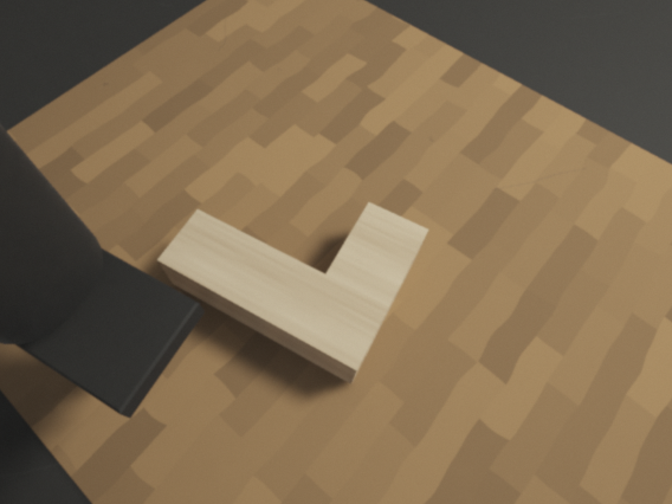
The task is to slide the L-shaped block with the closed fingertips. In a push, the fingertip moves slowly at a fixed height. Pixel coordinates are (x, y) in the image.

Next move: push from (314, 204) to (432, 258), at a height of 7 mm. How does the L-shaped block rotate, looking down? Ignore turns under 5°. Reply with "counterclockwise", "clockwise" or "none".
clockwise

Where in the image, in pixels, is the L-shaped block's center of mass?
(304, 285)

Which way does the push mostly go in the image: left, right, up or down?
right
